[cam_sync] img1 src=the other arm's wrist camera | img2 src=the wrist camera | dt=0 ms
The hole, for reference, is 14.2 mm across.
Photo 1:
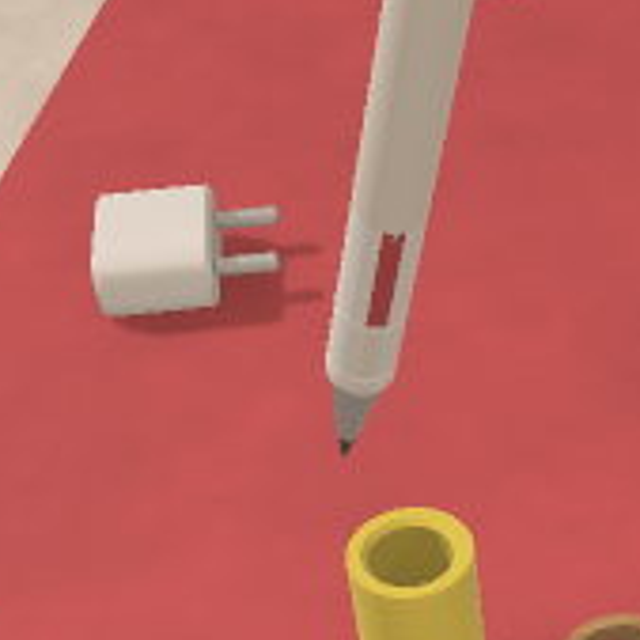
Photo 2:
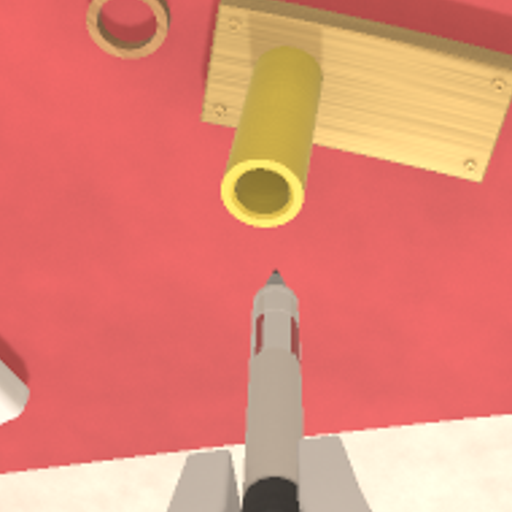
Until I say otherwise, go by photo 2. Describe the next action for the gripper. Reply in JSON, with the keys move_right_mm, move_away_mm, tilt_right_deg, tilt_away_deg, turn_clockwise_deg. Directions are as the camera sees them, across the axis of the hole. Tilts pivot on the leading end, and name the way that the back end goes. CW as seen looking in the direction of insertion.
{"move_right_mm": -7.0, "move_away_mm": -4.1, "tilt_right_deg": -3, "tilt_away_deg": 19, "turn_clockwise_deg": 0}
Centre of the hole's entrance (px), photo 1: (409, 551)
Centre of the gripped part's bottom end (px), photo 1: (343, 453)
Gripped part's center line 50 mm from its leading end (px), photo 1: (383, 238)
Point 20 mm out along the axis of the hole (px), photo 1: (396, 459)
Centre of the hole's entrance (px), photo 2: (262, 193)
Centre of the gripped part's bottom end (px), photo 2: (275, 271)
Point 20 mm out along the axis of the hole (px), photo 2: (252, 240)
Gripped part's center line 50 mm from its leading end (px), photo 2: (275, 356)
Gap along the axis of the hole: 24.7 mm
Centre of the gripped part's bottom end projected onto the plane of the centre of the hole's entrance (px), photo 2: (286, 212)
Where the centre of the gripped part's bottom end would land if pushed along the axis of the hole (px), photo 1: (363, 568)
